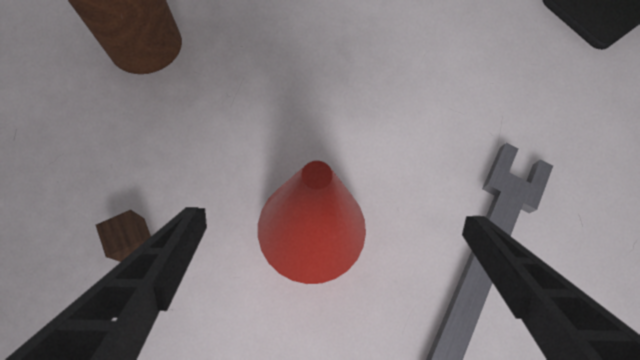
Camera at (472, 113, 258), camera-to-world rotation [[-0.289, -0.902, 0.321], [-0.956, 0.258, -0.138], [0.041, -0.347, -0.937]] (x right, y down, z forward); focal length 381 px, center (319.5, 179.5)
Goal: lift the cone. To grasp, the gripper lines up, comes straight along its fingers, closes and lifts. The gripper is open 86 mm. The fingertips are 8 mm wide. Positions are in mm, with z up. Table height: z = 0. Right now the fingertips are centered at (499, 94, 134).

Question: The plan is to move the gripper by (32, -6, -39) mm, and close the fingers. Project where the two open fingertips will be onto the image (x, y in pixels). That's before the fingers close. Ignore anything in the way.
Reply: (226, 170) and (413, 176)

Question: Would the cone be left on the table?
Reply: No
